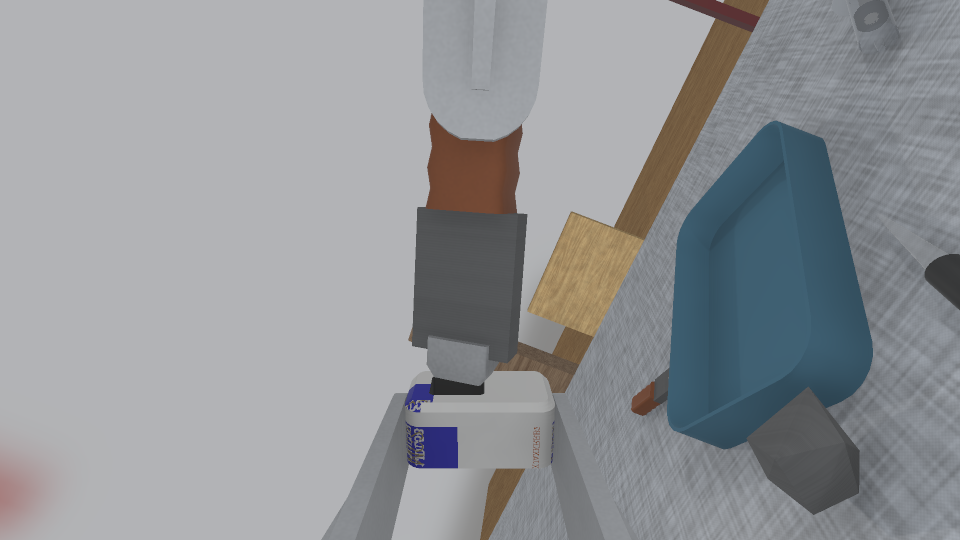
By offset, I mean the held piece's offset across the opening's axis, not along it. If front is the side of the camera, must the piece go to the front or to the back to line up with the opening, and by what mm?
To the back, 22 mm.
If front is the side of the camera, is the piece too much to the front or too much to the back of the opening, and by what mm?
Too much to the front, 22 mm.
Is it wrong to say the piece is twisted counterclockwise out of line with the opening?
Yes
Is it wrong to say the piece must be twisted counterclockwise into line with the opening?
No
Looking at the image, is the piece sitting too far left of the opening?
No
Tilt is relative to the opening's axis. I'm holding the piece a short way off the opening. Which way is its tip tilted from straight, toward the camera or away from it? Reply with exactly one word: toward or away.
toward
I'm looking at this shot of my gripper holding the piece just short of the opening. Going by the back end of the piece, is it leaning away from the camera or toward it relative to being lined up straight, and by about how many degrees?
Away from the camera, 5°
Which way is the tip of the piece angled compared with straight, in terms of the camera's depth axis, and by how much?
Toward the camera, 5°
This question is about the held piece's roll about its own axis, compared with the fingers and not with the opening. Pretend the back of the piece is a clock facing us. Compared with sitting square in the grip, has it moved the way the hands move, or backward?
It has moved the way the hands move, 20°.
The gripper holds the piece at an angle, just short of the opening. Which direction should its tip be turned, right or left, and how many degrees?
Right, 4 degrees
